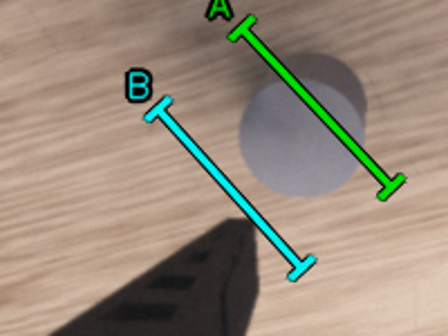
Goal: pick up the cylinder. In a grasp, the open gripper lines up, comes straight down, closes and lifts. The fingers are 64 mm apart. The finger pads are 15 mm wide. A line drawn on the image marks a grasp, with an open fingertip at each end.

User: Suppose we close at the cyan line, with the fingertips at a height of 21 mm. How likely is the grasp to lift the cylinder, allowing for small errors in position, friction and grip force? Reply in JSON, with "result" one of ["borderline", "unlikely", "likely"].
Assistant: {"result": "unlikely"}
